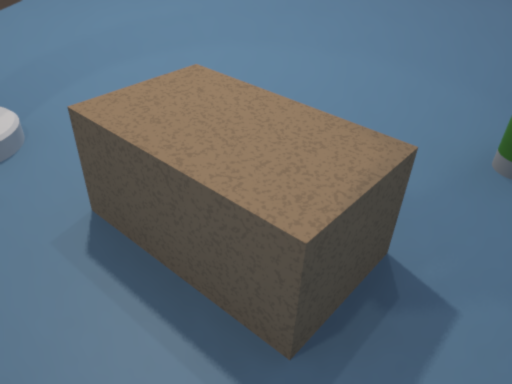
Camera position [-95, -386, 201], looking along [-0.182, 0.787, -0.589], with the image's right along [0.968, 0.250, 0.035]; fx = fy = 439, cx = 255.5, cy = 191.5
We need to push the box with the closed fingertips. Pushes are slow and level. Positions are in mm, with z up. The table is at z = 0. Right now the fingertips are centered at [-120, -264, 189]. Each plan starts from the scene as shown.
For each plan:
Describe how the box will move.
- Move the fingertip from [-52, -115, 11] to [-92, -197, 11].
It slides, and turns clockwise by about 25° (seen from above).
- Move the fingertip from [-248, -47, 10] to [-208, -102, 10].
It slides along with almost no turn.
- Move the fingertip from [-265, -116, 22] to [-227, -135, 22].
It slides along with almost no turn.
